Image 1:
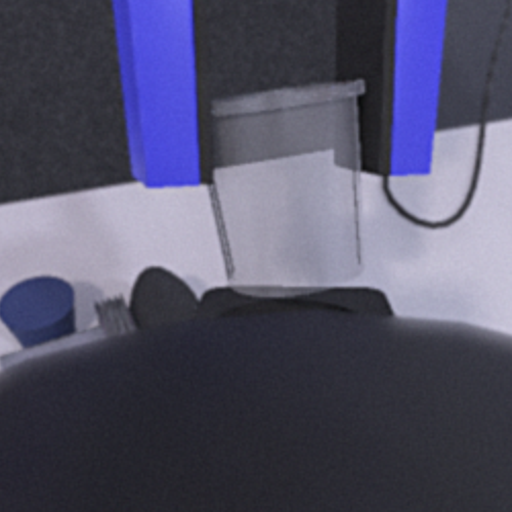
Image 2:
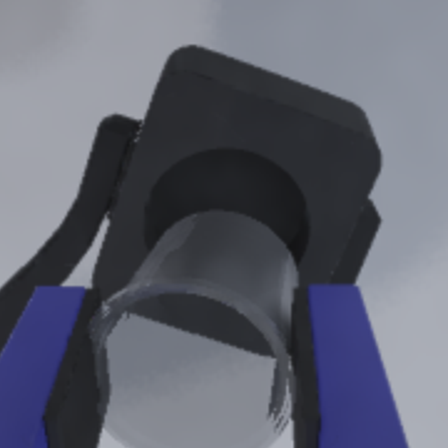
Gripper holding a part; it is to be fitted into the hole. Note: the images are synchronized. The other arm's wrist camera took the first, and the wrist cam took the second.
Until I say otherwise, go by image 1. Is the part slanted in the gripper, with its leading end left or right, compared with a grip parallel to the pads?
Right
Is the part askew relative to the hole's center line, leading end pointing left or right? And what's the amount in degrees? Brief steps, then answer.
Leading end at (296, 271)
30 mm back along its center line: (275, 117)
If it were straight, that would be at (297, 115)
The difference has a component of 22.0 px left
At about 5.42 px/mm, that's 22.0 / 5.42 = 4.1 mm
Its rear end leans asin(4.1 / 30) = 8° that way, so its leading end points right
Final answer: Right, 8°
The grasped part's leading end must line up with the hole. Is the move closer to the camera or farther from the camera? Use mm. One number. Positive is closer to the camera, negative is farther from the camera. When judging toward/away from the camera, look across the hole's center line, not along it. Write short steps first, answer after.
Image 1: leading end at (296, 271), hole at (289, 323)
Image 2: leading end at (223, 280), hole at (226, 227)
Let g be the gap along the axis, d the offset away from image 1's camera, and s the offset to the right in image 1
s ≈ 1.4 mm
In image 1 it looks 10.2 mm out along the axis: 0.94 g + 0.35 d = 10.2
In image 2 it looks 9.6 mm out along the axis: 0.41 g - 0.88 d + 0.25 s = 9.6
Solving: g = 12.6 mm, d = -4.6 mm
Final answer: -4.6
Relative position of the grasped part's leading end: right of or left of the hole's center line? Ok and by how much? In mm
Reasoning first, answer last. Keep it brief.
Leading end at (296, 271), hole at (289, 323)
Gap along the axis ≈ 12.6 mm
Pushed straight in, it lands at (296, 331)
Its miss has a component of 6.8 px right
Scale that way ≈ 4.83 px/mm
Offset = 6.8 / 4.83 = 1.4 mm
Final answer: Right, 1.4 mm
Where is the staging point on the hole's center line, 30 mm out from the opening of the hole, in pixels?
(289, 180)
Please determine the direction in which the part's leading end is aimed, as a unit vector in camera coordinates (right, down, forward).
[0.14, 0.95, 0.29]
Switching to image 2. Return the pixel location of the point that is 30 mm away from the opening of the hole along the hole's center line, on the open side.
(221, 303)
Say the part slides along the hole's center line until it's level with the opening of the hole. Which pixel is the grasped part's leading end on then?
(225, 250)
